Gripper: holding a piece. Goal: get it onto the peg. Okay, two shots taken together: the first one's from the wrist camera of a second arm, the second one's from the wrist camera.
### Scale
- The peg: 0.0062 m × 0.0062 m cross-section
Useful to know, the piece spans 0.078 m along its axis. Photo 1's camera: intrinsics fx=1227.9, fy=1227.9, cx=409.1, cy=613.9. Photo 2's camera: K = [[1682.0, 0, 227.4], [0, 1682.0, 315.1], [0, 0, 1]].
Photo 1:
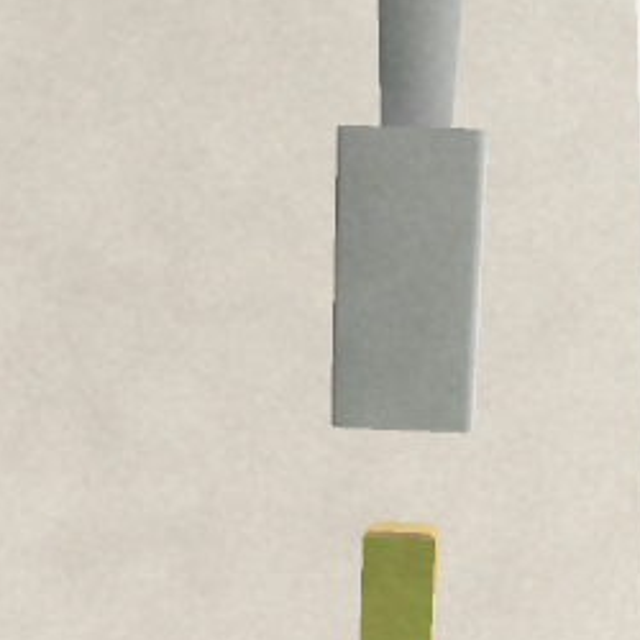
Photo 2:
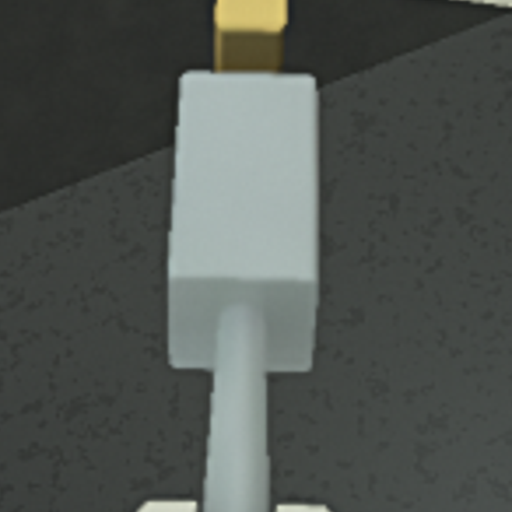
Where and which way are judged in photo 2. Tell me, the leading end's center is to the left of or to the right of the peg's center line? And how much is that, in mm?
0 mm
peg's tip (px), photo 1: (402, 526)
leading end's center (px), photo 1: (405, 424)
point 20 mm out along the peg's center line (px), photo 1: (410, 287)
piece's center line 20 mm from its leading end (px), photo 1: (414, 175)
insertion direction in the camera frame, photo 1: [-0.04, 0.97, 0.24]
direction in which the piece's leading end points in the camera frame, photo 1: [-0.04, 0.97, 0.24]
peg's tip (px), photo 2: (249, 52)
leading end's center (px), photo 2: (247, 120)
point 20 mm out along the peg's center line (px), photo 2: (244, 215)
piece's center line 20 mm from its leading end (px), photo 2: (242, 297)
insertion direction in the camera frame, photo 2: [0.03, -0.77, 0.63]
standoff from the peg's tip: 9 mm
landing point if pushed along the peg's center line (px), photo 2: (249, 52)
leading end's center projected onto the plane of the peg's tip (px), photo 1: (402, 526)
